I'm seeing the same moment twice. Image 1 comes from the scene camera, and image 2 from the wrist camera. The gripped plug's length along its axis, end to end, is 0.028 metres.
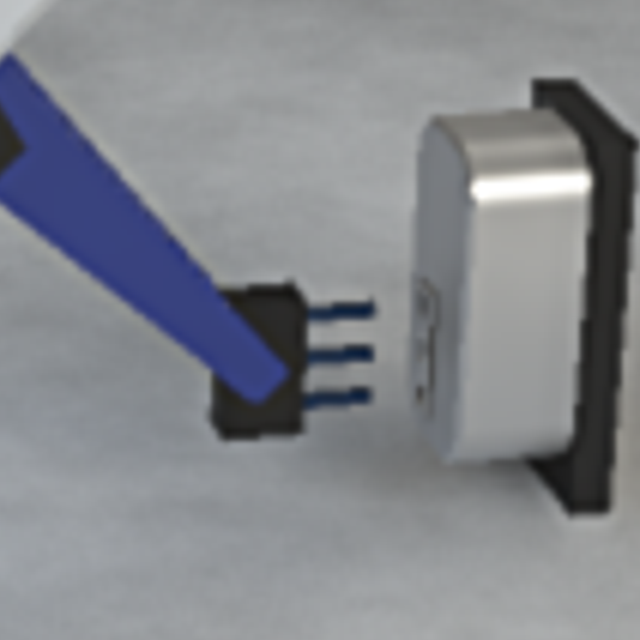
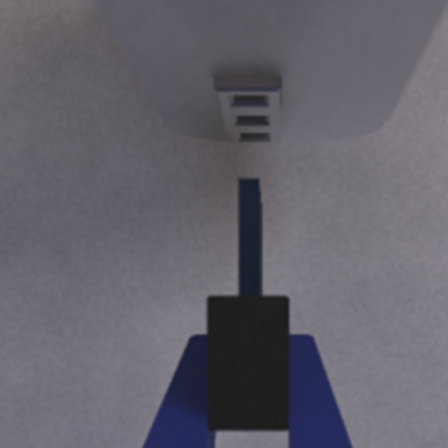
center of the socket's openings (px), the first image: (420, 349)
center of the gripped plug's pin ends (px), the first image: (372, 352)
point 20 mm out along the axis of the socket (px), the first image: (309, 358)
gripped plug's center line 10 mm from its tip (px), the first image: (317, 357)
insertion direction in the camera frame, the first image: [0.98, -0.11, 0.16]
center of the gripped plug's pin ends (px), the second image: (251, 193)
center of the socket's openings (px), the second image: (251, 120)
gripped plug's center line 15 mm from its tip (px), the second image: (252, 316)
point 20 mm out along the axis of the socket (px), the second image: (251, 286)
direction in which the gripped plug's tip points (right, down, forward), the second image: [0.00, -0.99, -0.10]
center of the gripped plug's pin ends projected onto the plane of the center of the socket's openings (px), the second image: (251, 120)
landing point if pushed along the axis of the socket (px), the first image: (420, 348)
